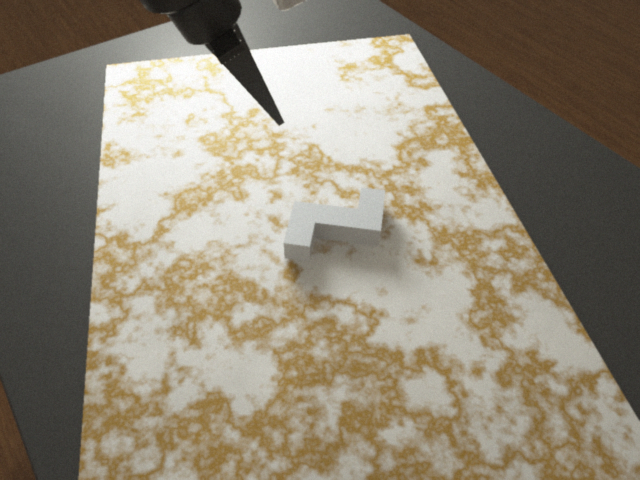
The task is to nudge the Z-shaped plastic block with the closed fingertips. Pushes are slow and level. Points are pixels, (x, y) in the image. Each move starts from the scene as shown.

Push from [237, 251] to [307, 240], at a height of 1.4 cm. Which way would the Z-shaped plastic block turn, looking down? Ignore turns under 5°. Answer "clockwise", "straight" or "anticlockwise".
anticlockwise

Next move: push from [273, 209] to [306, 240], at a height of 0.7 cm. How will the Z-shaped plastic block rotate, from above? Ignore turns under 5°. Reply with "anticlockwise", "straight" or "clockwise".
anticlockwise

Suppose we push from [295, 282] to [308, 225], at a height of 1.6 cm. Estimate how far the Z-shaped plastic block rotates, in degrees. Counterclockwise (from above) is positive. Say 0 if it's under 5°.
-19

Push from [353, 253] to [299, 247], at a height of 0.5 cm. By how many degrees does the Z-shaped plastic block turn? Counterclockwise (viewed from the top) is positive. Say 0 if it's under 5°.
-19

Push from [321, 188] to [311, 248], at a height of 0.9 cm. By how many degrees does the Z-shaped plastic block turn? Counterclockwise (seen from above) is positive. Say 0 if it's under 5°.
48

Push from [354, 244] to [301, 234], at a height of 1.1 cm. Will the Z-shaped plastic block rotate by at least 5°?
Yes
